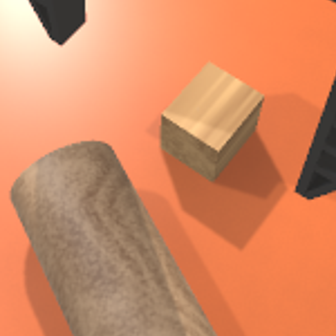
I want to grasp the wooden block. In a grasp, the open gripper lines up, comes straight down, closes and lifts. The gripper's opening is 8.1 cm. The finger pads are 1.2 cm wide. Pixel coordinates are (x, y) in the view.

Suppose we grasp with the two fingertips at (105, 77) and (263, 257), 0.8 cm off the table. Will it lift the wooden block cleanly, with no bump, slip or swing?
No
